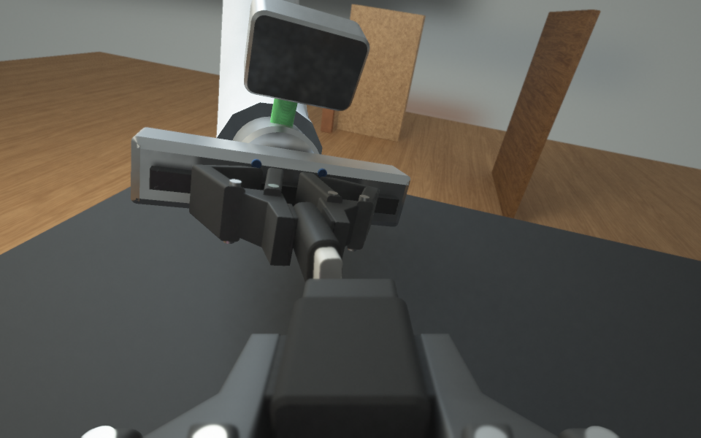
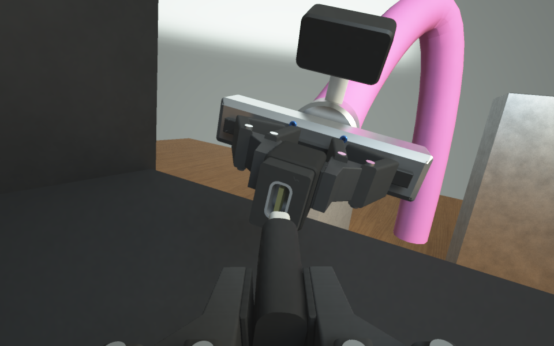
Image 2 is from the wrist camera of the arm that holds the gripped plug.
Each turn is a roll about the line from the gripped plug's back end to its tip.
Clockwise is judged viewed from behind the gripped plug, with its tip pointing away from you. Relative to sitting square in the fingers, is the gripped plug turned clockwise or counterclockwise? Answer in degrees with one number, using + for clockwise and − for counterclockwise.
8
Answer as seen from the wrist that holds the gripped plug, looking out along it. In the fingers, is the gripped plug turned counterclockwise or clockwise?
clockwise
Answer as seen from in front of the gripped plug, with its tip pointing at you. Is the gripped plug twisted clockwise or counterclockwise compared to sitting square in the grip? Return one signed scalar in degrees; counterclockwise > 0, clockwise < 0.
8
